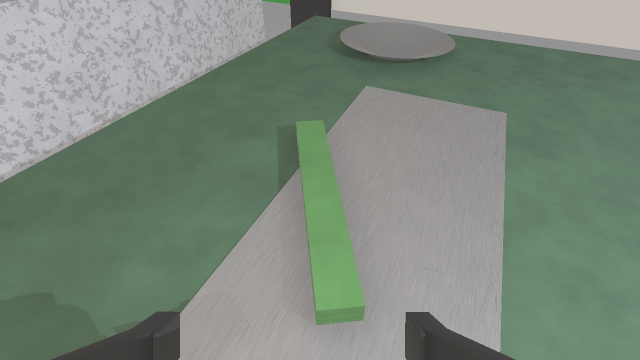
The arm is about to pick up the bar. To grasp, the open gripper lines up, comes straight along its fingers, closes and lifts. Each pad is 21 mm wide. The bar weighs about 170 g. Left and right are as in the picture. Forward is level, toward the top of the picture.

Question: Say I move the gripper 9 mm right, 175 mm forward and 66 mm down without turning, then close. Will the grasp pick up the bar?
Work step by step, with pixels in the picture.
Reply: Open fingertips: (264, 187) and (366, 188)
Their height above the table: 19 mm
Way in: clear.
The fingers overlap it by 16 mm from their tips.
Width at the pads: 36 mm
Once gripped, the pads press on it about 5° from head-on.
Weight: about 170 g
Center of mass: (320, 194)
The pads can hold that.
Answer: Yes
